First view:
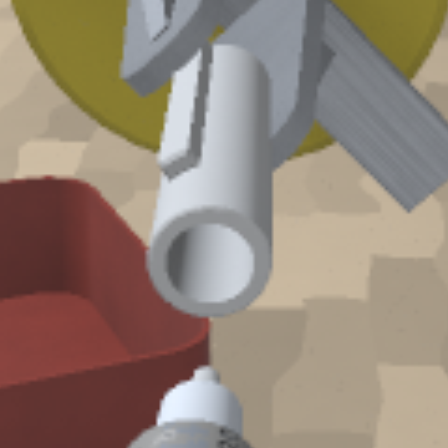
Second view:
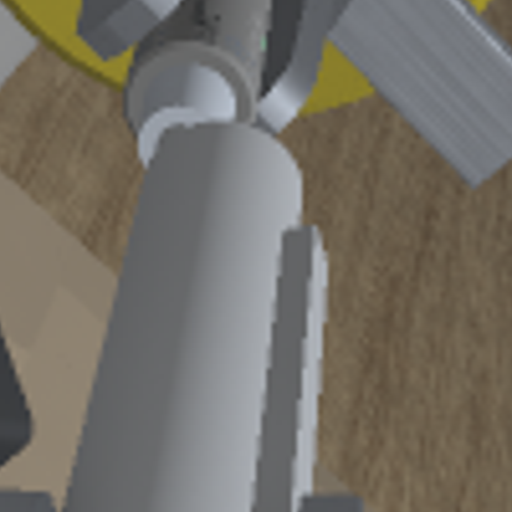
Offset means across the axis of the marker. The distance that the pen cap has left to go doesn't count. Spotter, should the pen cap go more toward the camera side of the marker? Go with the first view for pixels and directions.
No
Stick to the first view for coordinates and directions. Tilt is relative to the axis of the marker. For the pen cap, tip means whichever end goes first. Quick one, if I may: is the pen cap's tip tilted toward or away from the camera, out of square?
Toward
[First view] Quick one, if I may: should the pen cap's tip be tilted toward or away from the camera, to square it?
Away
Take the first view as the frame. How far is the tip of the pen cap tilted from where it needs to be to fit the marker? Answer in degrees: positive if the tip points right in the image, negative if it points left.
+2°
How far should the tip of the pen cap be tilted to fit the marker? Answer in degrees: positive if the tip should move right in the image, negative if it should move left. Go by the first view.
-2°
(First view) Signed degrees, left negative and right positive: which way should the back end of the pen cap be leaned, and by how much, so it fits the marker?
+2°
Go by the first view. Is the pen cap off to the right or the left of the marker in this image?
The left
